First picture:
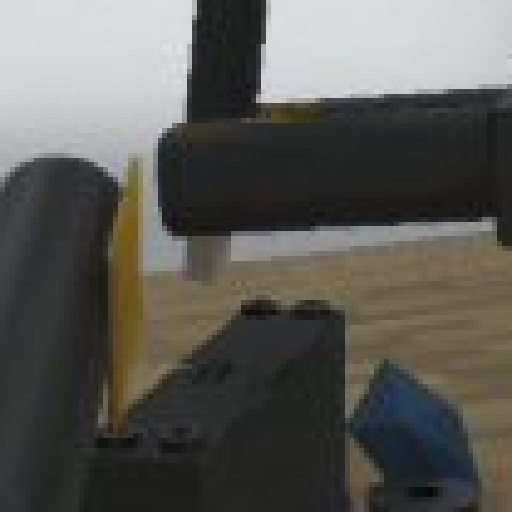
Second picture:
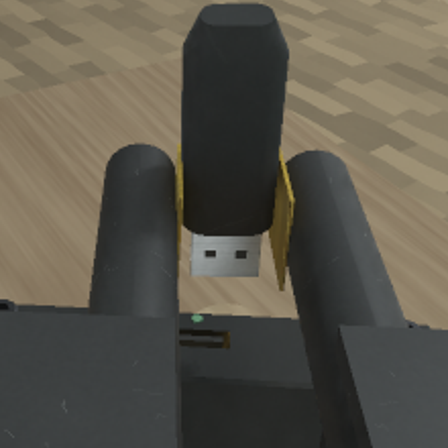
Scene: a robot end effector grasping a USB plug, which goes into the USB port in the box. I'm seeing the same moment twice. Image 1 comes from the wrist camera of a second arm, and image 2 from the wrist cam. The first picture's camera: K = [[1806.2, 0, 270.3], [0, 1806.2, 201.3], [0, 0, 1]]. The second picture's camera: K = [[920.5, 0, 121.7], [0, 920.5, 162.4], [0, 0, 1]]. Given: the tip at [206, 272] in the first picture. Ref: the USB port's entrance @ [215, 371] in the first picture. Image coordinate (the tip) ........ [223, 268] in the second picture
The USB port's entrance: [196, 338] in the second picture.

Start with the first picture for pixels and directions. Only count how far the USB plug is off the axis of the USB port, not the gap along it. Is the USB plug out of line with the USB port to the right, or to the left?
left

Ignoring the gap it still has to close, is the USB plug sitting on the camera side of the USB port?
No

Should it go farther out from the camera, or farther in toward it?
Farther in toward the camera, 4.6 mm.

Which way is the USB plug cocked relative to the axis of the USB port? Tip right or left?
left

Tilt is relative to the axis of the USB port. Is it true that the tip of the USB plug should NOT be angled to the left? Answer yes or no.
yes

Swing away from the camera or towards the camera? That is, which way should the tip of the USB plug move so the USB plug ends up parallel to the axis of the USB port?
towards

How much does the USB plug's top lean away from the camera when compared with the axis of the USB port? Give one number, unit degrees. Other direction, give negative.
-4
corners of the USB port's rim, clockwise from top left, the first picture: [189, 381], [212, 360], [241, 361], [219, 382]
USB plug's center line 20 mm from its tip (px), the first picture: [218, 146]
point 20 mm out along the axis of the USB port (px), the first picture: [211, 244]
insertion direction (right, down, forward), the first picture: [0.03, 0.98, 0.17]
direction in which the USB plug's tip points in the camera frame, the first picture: [-0.10, 0.97, 0.23]
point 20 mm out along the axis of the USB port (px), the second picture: [202, 250]
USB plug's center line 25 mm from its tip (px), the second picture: [229, 158]
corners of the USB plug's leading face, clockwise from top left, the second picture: [189, 259], [256, 259], [258, 277], [190, 277]
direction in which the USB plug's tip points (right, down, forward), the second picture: [0.03, 0.78, 0.63]
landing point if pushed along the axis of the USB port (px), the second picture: [219, 331]
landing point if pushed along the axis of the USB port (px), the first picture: [209, 363]
